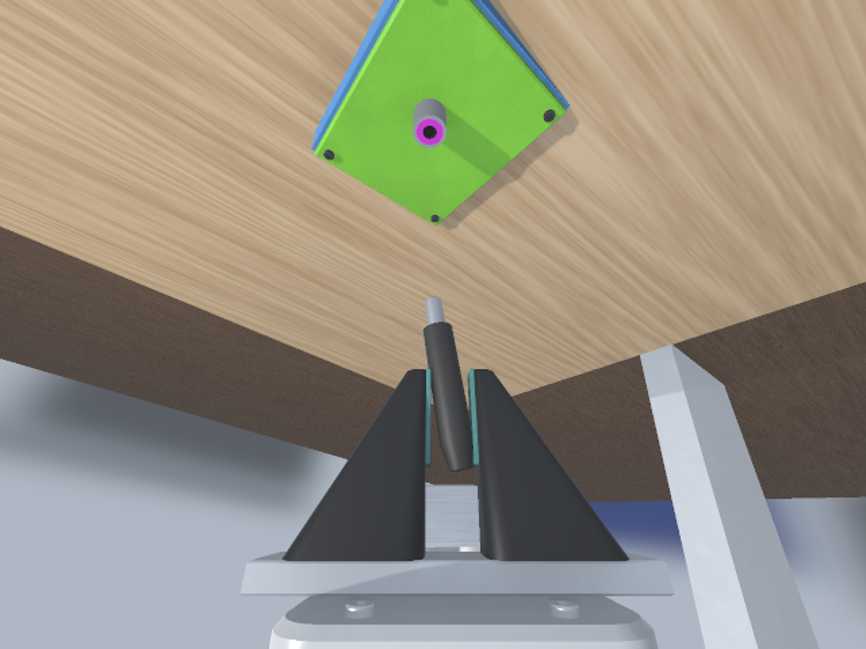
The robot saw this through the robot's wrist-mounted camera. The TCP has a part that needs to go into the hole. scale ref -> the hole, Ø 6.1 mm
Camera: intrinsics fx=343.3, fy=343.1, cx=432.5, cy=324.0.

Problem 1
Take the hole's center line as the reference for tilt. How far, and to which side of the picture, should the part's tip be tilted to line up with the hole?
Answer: 8° to the right

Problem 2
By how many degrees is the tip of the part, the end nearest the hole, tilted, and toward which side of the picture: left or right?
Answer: 8° to the left

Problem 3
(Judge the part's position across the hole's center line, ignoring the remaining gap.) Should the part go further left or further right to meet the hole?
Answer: left

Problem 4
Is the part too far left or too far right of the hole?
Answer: right

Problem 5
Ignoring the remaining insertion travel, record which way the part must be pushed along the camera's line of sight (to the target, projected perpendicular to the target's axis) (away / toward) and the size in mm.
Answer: Toward, 2.9 mm

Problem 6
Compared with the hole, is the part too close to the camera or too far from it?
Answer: Too far
